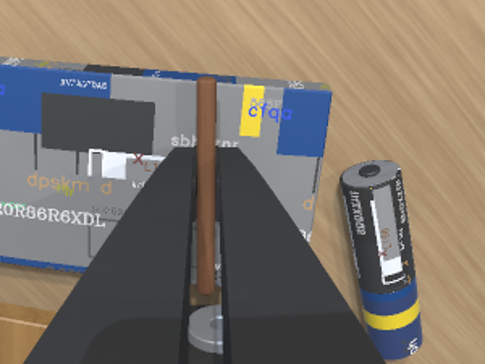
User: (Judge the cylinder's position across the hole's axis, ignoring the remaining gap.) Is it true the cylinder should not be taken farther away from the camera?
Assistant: Yes

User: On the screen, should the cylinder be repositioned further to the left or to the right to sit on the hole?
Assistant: It should be repositioned further to the right.
